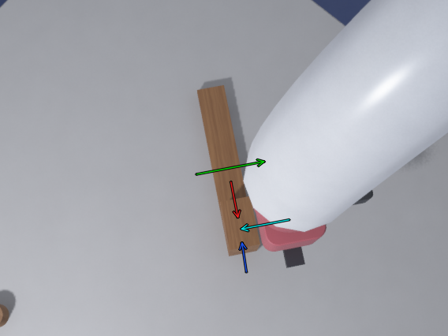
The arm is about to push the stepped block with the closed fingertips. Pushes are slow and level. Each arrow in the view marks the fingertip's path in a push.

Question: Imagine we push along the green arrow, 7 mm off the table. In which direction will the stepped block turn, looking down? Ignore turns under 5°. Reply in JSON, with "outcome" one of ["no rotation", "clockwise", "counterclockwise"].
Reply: {"outcome": "clockwise"}
